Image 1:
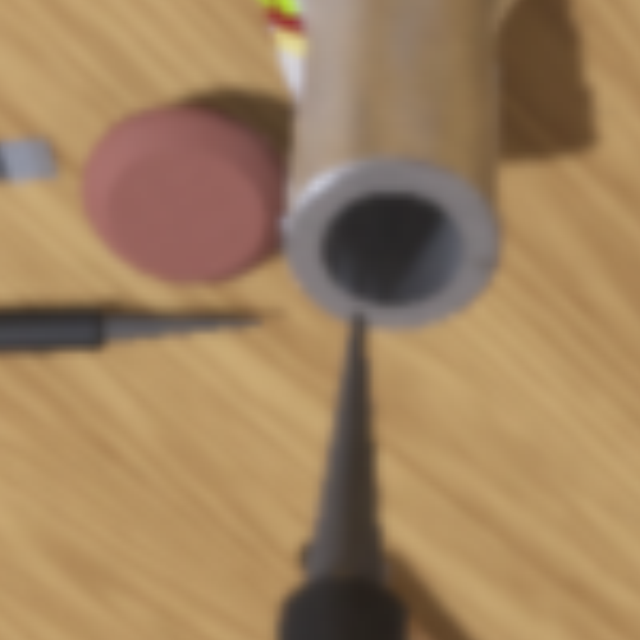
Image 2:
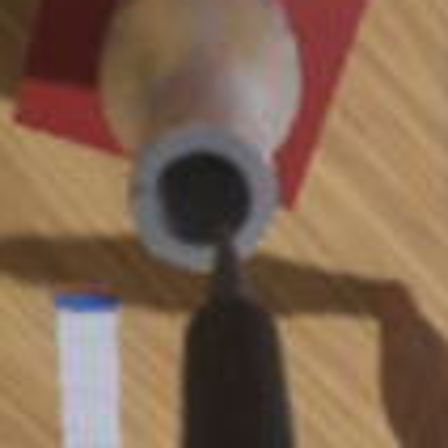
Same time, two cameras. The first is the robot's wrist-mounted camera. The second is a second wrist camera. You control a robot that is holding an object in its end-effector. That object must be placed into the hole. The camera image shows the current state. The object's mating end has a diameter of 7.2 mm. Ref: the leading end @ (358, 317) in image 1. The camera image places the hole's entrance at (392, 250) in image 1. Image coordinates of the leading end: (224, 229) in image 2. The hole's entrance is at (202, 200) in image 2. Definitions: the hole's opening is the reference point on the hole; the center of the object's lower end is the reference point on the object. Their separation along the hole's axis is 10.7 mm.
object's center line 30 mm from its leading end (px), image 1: (346, 558)
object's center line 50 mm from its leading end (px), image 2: (235, 401)
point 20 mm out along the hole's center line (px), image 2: (203, 249)
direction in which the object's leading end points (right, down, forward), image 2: [-0.04, -0.48, 0.87]
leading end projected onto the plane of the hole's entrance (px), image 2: (223, 204)
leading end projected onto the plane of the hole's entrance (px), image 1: (362, 244)
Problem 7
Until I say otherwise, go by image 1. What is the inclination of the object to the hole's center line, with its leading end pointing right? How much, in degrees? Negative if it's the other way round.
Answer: 0
